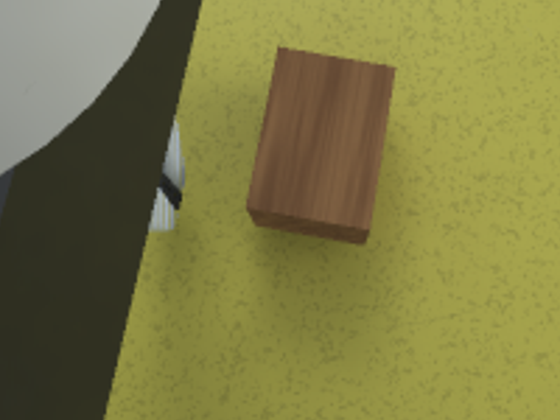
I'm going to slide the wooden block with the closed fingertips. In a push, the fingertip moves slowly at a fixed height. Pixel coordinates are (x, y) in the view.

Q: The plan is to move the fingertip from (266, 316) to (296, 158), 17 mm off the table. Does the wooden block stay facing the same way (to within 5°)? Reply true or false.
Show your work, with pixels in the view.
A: In the view, it goes mostly up.
The center of mass is at (322, 149).
The push's line passes left of the center of mass.
Pushing up, left of the center of mass, turns it clockwise.
Answer: false
